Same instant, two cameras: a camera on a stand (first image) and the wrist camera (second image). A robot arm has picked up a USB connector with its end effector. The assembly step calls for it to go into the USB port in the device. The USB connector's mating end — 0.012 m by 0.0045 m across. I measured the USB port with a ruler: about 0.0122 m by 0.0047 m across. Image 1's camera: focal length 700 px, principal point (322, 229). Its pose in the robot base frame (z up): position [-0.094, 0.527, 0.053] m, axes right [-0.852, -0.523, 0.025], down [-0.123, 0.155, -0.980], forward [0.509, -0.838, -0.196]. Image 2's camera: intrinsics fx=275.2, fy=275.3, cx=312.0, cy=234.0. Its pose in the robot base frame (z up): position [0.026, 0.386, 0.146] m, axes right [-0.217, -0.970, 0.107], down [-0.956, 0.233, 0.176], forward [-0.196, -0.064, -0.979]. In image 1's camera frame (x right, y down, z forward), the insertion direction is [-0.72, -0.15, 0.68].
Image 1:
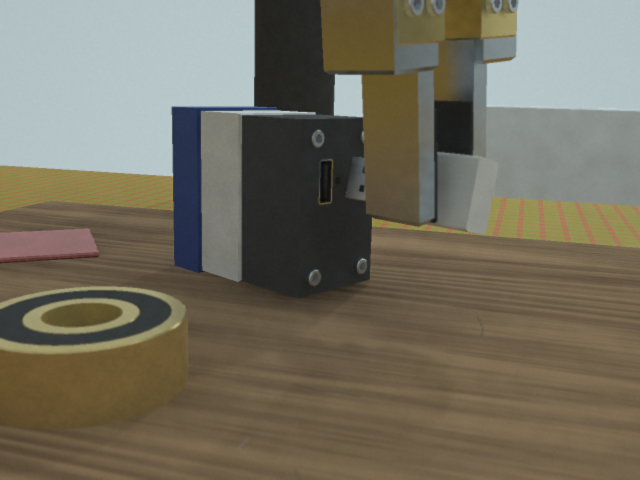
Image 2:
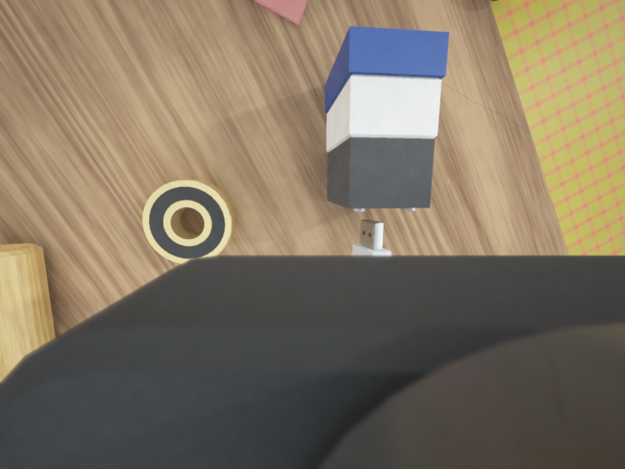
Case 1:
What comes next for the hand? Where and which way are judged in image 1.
Roll the USB connector 13° counterclockwise, as seen from its rear end. Shift the USB connector 2.1 mm down in the image and 4.0 mm toward the camera. Then push it straight in.

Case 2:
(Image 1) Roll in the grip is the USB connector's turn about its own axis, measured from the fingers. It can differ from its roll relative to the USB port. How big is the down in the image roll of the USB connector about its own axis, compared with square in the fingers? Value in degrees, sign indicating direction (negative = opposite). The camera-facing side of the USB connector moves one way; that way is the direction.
-19
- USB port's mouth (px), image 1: (325, 181)
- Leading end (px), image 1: (353, 178)
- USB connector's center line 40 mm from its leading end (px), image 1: (473, 195)
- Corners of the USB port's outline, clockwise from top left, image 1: (320, 161), (331, 160), (330, 201), (319, 203)
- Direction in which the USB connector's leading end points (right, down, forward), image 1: [-0.72, -0.15, 0.68]
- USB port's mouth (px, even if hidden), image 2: (361, 205)
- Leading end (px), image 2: (371, 220)
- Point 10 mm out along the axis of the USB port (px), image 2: (361, 227)
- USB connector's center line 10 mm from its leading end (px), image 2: (370, 242)
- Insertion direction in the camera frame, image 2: [0.00, -0.98, -0.18]
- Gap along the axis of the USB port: 6.9 mm
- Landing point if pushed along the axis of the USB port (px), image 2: (372, 205)
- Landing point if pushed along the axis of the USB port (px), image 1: (335, 175)
